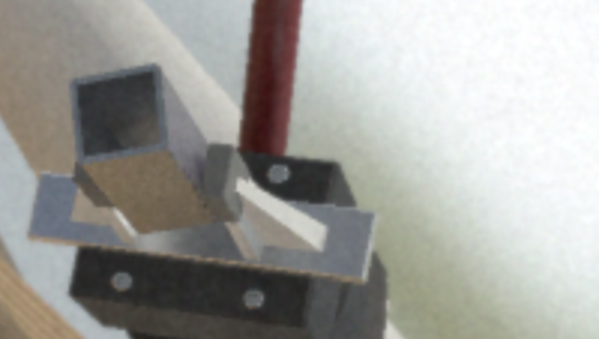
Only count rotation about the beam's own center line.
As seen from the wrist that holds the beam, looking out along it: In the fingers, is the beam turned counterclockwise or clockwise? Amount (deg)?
clockwise, 17°

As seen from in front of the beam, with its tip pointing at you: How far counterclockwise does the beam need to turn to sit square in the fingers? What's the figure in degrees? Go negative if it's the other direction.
-17

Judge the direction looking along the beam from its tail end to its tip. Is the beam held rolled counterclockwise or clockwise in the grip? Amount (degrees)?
clockwise, 17°
